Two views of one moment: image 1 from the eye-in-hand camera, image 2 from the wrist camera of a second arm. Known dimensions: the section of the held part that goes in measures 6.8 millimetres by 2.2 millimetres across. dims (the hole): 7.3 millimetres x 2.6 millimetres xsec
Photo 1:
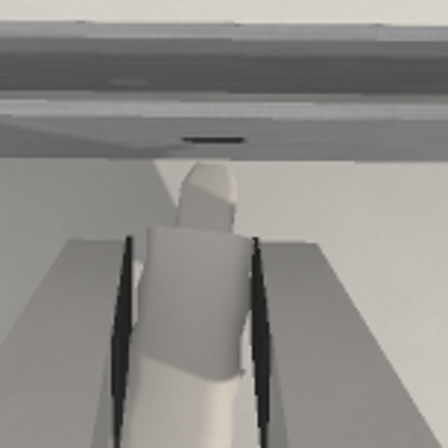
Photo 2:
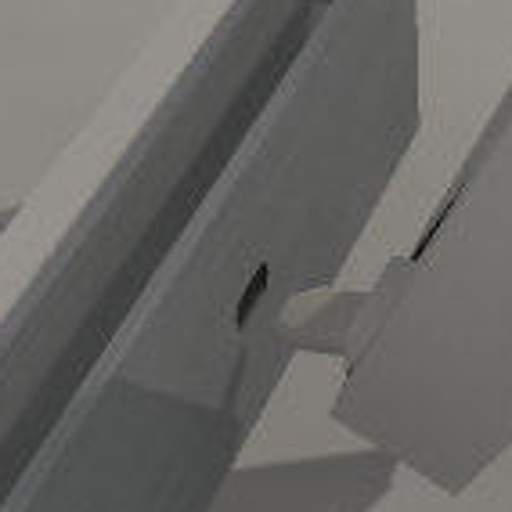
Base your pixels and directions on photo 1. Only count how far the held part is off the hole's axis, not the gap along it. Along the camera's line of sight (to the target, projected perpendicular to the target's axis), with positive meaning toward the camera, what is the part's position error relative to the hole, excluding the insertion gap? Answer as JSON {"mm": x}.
{"mm": -1}

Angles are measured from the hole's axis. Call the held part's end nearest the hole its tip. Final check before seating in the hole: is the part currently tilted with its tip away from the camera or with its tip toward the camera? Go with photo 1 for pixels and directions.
It is tilted with its tip 7° away from the camera.

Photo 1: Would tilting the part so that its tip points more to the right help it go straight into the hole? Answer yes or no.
no

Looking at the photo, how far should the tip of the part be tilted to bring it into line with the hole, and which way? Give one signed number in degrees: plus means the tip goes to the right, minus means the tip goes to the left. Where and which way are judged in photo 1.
-8°
